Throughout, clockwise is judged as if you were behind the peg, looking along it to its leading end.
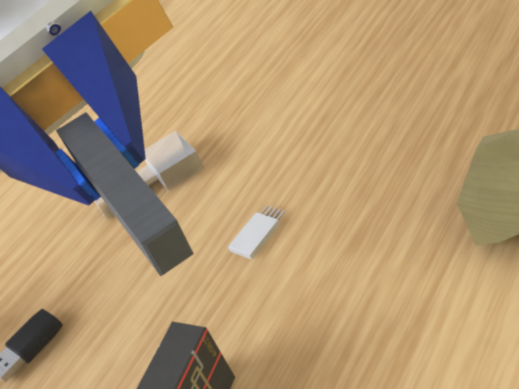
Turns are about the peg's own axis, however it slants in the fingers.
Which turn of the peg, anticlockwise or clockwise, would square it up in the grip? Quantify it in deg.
9° clockwise
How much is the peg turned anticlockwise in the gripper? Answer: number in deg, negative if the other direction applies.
9
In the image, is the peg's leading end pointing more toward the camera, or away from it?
toward
